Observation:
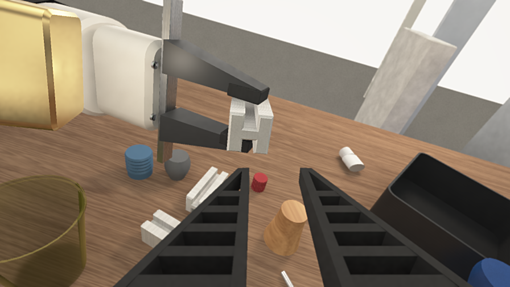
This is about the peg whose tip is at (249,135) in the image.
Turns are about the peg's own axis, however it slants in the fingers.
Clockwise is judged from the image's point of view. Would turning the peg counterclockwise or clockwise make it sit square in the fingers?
clockwise
